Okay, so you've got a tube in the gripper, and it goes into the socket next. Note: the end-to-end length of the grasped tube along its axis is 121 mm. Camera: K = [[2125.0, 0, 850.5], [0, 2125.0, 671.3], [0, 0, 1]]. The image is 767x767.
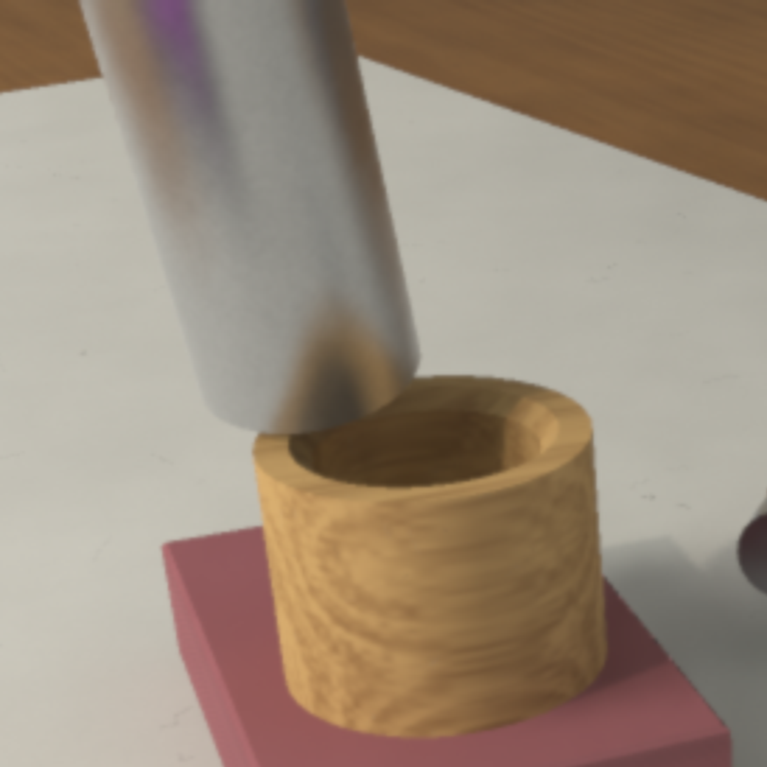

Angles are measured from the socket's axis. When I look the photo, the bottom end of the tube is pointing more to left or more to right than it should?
right
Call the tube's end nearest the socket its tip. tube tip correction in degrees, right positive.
-6
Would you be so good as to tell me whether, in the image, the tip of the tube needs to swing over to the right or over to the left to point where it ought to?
It needs to swing 6° over to the left.
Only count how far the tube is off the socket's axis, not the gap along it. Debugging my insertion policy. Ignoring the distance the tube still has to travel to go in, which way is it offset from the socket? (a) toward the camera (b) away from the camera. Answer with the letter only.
b
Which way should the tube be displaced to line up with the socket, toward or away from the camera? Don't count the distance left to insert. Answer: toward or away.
toward
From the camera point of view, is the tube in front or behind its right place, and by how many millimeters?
Behind, 10.9 mm
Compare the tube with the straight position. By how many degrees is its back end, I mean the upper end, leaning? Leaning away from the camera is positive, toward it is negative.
-13°
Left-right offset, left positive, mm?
11.0 mm
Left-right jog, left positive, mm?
-11.0 mm
